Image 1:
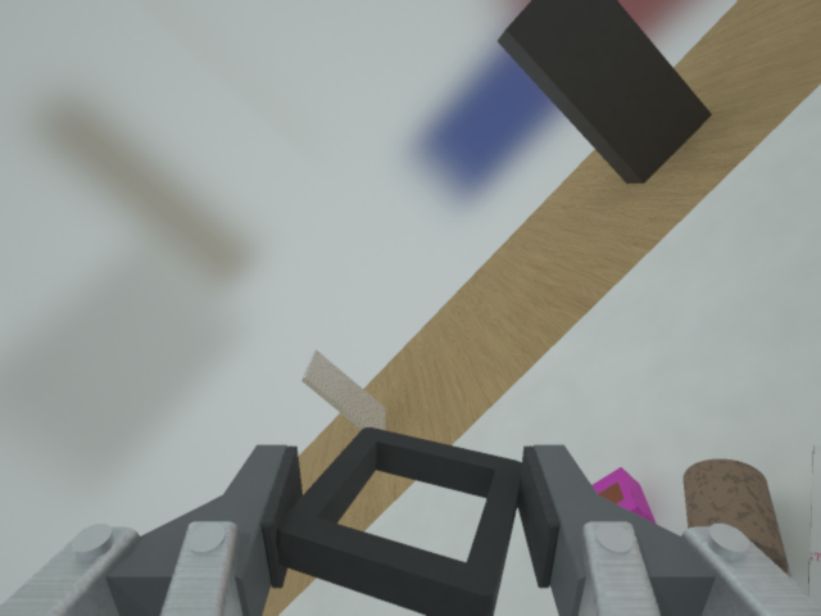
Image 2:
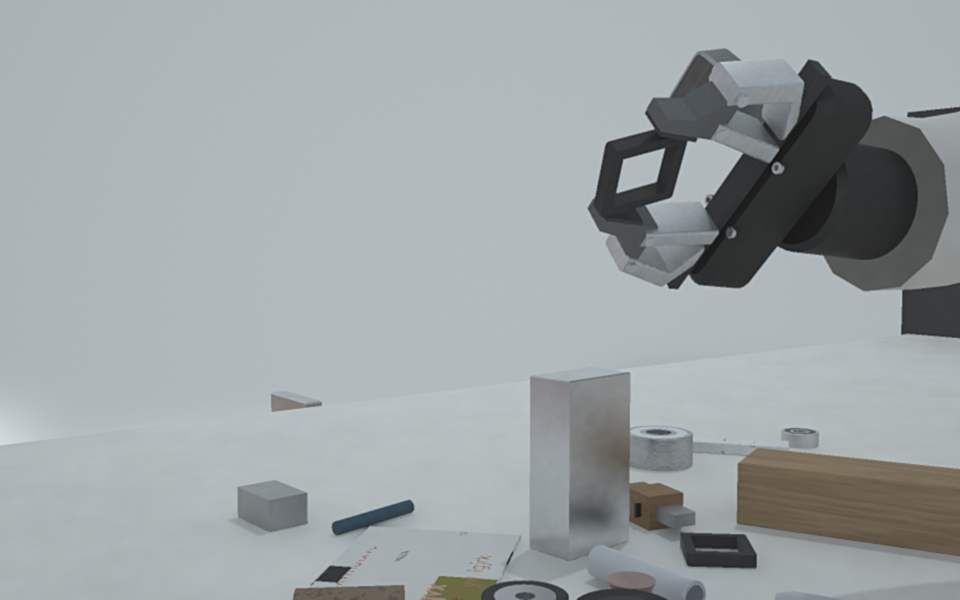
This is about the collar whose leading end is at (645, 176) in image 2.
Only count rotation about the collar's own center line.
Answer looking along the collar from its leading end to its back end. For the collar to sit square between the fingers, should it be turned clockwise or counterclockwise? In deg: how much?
19° clockwise
